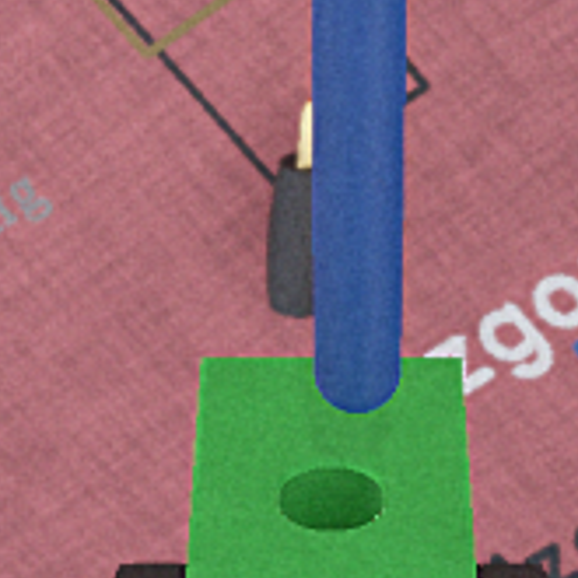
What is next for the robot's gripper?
Swing the held object's rear end 2° further from the camera, pivoting on its leading end. Shift the held object 2 mm to the left. Then guide it straight in.
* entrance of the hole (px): (331, 494)
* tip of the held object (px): (357, 403)
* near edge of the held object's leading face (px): (357, 416)
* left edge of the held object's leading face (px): (337, 403)
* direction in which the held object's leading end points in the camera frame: [0.00, 0.84, 0.54]
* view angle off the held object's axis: 52°

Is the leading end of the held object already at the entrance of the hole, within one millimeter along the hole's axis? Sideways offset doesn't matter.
no
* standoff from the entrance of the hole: 7 mm
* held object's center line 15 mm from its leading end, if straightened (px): (358, 190)
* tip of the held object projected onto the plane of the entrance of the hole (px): (356, 494)
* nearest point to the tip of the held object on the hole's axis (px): (331, 403)
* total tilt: 2°
